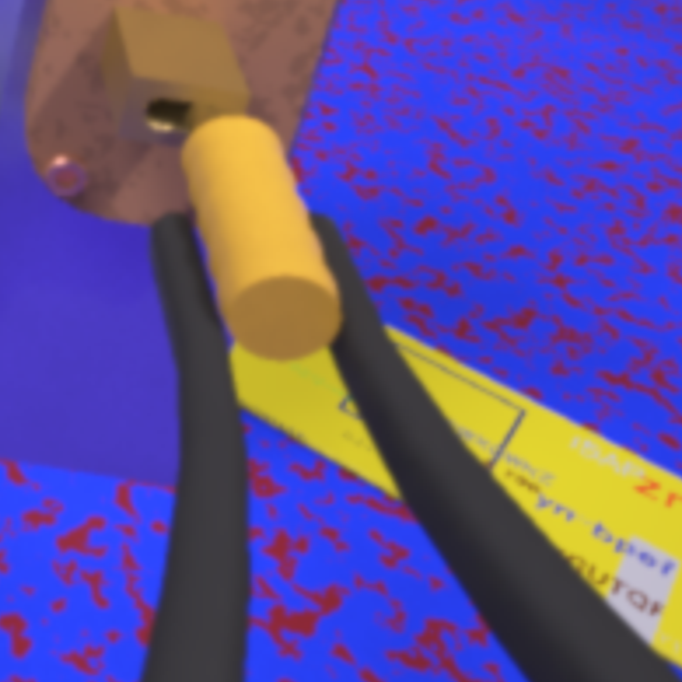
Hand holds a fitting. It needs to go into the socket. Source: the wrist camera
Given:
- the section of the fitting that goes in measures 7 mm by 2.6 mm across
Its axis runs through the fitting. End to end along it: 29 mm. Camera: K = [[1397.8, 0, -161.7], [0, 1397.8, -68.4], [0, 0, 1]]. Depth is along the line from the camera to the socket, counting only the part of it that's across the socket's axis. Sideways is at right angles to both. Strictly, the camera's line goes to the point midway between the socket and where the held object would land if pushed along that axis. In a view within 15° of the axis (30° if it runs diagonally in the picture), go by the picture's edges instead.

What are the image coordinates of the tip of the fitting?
(220, 120)

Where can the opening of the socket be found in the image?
(182, 116)

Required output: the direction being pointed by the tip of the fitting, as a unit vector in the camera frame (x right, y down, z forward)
[0.08, -0.40, 0.91]

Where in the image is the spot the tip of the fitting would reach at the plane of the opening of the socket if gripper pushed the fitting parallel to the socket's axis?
(219, 119)

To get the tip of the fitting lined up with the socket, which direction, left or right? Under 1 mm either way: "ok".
left

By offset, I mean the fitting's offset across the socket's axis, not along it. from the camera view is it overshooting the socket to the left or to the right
to the right

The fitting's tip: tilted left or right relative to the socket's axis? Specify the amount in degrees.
right, 1.1°

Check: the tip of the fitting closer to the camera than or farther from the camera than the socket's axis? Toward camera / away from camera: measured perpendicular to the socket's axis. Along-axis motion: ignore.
farther

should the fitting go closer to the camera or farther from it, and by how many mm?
closer to the camera, 1.5 mm

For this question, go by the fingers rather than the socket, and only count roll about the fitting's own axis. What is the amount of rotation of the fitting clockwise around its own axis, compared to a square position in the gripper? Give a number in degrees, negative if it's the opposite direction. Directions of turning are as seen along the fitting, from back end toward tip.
21.2

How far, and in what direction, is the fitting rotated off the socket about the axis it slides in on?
9.8 degrees clockwise

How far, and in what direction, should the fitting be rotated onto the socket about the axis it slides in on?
9.8 degrees counterclockwise

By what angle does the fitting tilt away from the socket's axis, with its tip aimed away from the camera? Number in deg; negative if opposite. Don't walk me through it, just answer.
-0.8
